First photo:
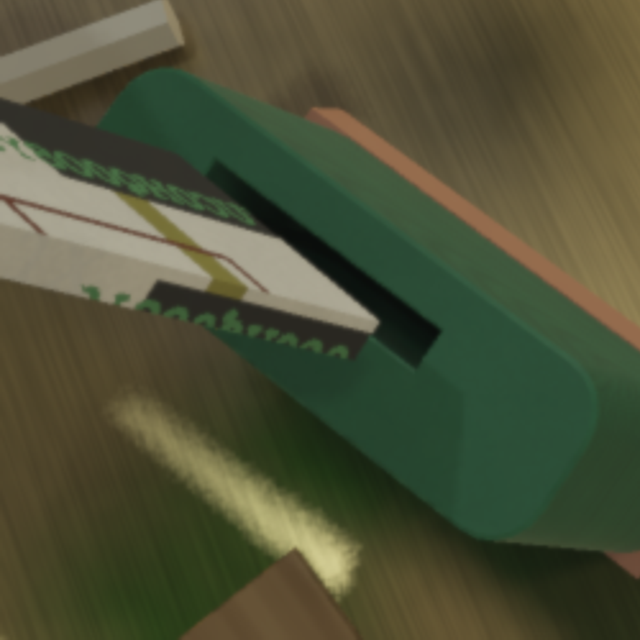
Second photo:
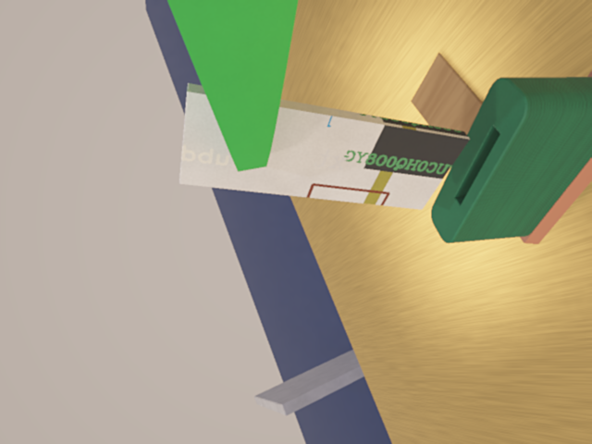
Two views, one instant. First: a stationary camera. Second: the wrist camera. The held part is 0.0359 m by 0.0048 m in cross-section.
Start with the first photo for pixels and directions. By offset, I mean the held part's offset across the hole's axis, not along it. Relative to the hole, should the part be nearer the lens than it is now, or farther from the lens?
Farther
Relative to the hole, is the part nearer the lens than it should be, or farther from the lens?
Nearer
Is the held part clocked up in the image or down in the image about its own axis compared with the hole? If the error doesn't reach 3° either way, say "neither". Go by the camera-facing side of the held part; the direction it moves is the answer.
neither
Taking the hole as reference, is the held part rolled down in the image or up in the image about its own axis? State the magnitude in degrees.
0°
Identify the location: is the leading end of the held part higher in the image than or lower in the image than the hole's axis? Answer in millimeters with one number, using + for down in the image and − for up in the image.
0.6
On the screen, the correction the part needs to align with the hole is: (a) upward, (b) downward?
(a) upward
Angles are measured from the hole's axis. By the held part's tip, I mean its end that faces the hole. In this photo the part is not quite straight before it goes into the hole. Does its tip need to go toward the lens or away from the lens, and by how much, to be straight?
Away from the lens, 10°
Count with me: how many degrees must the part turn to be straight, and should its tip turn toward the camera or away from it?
10 degrees, away from the camera.
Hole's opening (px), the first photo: (312, 262)
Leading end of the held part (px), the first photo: (264, 254)
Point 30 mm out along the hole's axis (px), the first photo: (175, 222)
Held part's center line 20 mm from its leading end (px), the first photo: (140, 219)
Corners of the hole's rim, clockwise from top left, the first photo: (214, 159), (441, 330), (414, 369), (188, 196)
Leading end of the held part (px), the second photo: (442, 173)
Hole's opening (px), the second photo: (474, 168)
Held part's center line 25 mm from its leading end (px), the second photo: (384, 165)
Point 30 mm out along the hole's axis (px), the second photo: (404, 172)
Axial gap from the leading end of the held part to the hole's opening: 13.5 mm
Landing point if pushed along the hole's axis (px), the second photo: (473, 171)
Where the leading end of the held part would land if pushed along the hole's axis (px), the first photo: (322, 270)
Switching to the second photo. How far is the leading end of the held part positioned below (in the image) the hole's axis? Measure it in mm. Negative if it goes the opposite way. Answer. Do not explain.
1.2
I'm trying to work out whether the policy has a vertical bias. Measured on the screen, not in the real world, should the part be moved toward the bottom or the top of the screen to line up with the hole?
Top
